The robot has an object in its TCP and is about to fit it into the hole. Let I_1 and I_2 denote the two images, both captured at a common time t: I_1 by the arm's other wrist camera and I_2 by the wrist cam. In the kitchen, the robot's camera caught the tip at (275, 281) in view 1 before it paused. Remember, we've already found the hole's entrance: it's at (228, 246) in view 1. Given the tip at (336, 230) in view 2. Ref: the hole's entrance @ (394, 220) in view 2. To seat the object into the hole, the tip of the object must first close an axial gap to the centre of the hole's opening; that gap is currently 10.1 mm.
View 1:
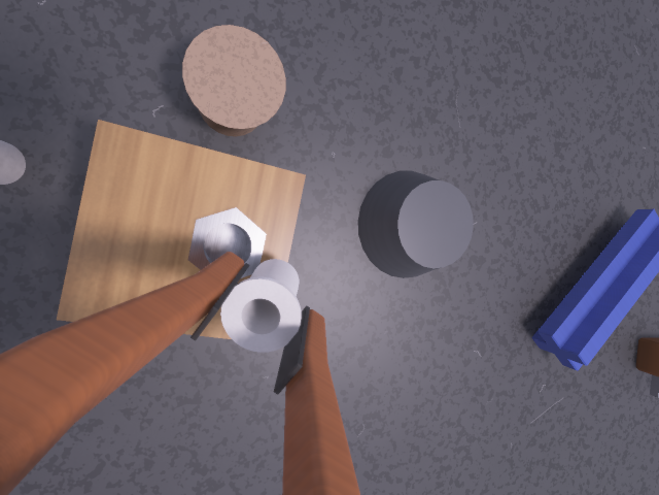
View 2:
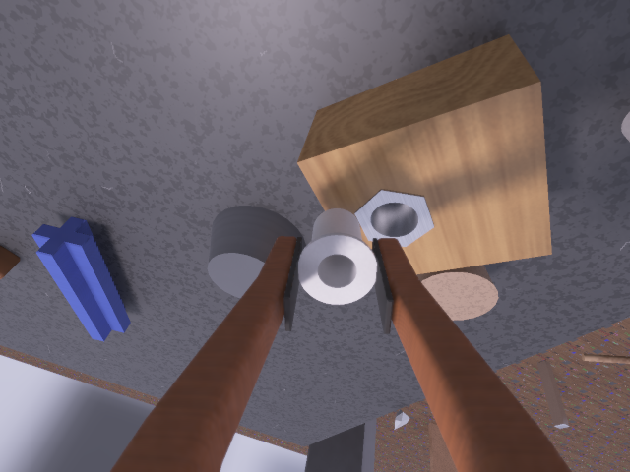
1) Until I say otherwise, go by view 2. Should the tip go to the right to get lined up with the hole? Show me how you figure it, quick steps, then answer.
Tip at (336, 230), hole at (394, 220)
Gap along the axis ≈ 10.1 mm
Pushed straight in, it lands at (339, 214)
Its miss has a component of 54.8 px to the left
Scale that way ≈ 2.33 px/mm
Offset = 54.8 / 2.33 = 23.5 mm
=> yes
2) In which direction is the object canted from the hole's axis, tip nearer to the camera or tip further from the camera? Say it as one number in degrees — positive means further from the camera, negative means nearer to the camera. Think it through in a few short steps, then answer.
If it were straight, the object would be seen about 45° from end-on
It's seen about 24° from end-on
Its rear end leans 45 - 24 = 21° nearer to the camera, so its tip points further from the camera
=> 21
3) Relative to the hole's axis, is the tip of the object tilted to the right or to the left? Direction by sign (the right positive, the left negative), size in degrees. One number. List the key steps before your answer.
Tip at (336, 230)
30 mm back along its center line: (337, 266)
If it were straight, that would be at (325, 288)
The difference has a component of 10.6 px to the right
At about 2.86 px/mm, that's 10.6 / 2.86 = 3.7 mm
Its rear end leans asin(3.7 / 30) = 7° that way, so its tip points to the left
=> -7
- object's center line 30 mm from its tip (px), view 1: (262, 312)
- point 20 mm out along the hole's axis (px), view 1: (230, 249)
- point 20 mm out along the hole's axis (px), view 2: (393, 254)
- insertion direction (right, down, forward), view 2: [0.18, -0.70, 0.69]
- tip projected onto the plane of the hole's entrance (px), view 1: (271, 278)
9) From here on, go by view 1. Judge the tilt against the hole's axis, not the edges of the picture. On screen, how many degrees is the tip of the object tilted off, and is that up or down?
12°, up
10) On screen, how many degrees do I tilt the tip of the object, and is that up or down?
12°, down
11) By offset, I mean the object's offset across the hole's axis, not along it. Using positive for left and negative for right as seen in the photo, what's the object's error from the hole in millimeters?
-18.6 mm
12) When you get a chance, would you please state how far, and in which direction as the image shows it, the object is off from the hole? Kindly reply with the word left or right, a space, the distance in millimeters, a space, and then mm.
right 18.6 mm
